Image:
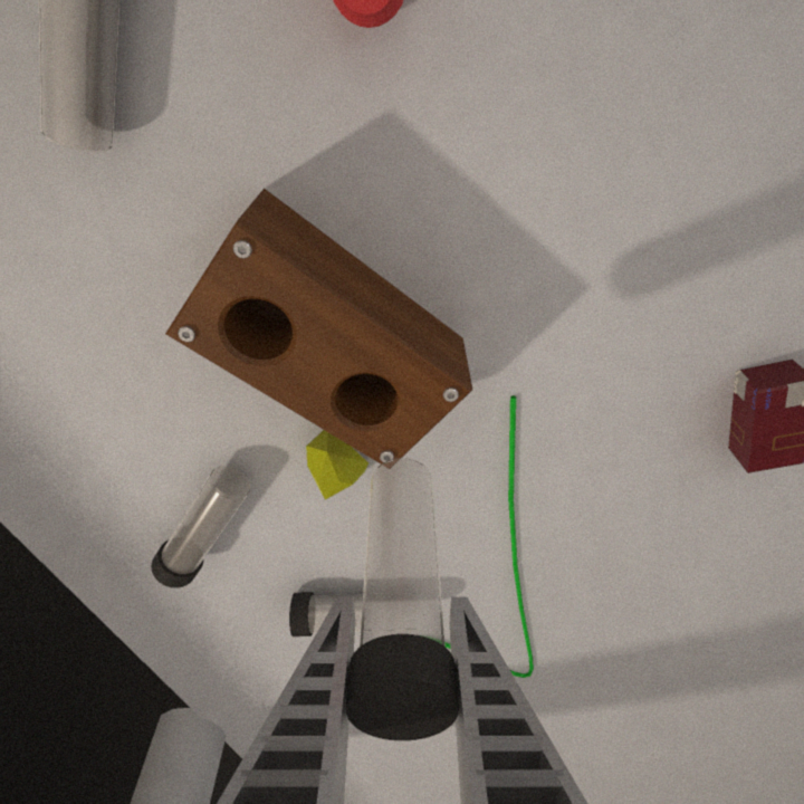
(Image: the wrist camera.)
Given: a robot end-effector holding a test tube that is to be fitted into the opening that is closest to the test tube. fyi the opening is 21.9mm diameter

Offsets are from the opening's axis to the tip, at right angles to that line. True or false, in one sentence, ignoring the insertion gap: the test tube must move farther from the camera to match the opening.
False, it must not move farther from the camera.

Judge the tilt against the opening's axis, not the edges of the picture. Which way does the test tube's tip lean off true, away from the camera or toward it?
Away

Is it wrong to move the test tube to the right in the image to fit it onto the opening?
Yes

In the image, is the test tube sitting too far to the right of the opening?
Yes
